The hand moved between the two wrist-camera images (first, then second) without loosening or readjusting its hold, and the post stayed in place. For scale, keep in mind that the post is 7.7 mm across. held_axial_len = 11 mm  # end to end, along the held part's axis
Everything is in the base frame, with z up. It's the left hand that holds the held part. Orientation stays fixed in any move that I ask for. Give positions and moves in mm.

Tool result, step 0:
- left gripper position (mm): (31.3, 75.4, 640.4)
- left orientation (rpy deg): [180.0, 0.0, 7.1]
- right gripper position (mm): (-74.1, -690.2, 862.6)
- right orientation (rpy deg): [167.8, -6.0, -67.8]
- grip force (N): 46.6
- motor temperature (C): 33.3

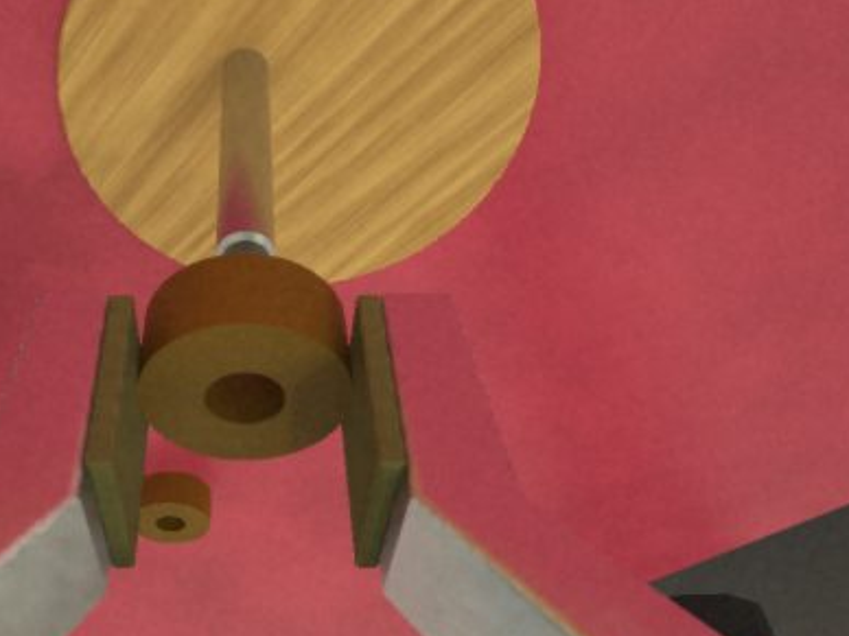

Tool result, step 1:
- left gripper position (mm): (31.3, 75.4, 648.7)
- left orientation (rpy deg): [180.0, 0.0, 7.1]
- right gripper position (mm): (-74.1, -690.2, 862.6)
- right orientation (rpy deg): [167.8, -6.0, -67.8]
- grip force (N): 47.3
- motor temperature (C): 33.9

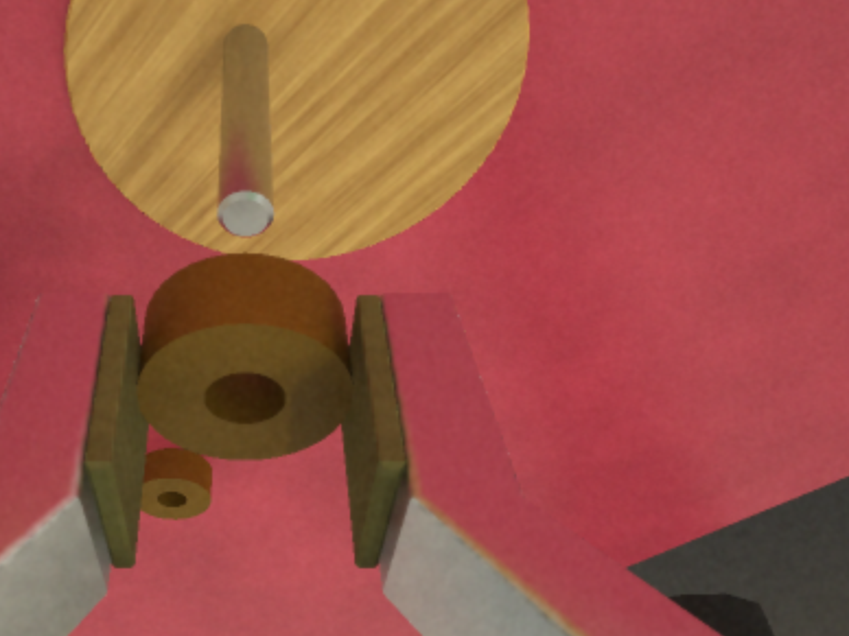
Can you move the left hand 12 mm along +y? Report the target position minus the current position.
(0.0, 12.0, 0.0)

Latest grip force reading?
47.3 N
